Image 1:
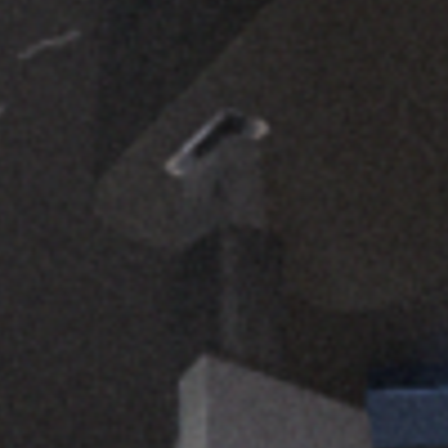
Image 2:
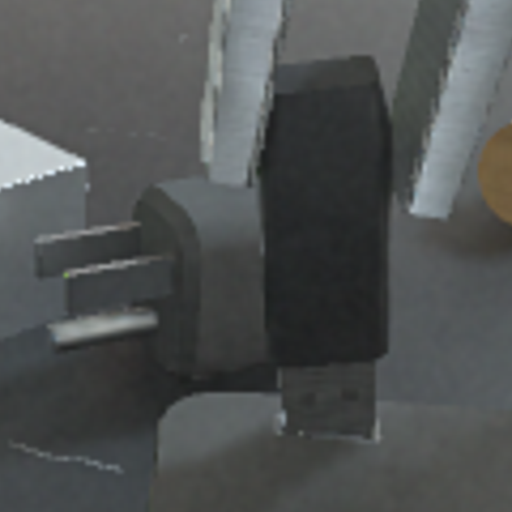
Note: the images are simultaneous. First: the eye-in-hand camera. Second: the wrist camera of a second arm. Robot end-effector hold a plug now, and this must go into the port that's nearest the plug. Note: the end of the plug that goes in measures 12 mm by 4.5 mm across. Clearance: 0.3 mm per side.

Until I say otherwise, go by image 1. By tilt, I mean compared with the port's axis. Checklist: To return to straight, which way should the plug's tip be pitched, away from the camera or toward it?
The tip should be pitched 10° away from the camera.
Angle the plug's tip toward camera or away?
away
